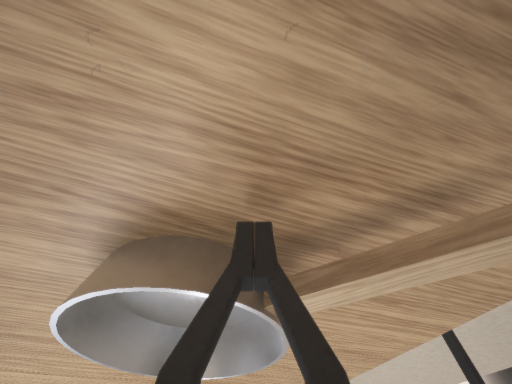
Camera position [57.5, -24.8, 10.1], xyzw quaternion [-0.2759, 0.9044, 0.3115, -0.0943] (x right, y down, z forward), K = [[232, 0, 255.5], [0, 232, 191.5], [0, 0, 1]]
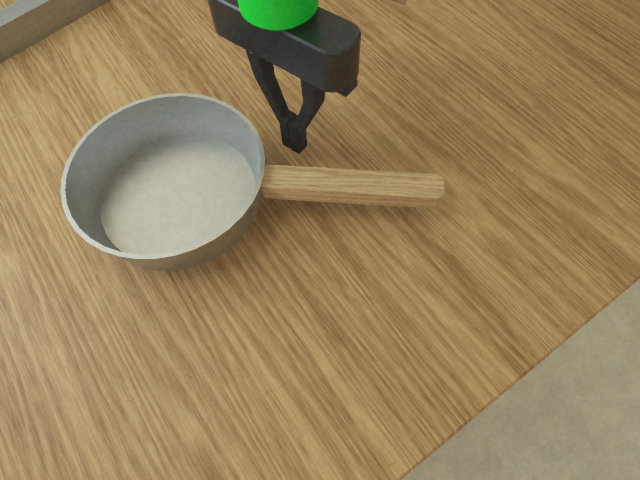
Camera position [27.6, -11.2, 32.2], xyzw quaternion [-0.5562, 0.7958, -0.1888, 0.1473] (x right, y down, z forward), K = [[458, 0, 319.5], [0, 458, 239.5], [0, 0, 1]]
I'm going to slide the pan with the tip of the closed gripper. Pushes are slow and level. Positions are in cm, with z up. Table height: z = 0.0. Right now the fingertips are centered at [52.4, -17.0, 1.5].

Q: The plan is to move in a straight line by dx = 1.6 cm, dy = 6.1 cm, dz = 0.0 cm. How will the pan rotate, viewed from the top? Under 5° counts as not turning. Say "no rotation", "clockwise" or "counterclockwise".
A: counterclockwise

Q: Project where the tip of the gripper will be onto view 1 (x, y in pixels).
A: [182, 273]

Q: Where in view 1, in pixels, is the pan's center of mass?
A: [196, 304]

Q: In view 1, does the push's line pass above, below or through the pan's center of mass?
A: Above it
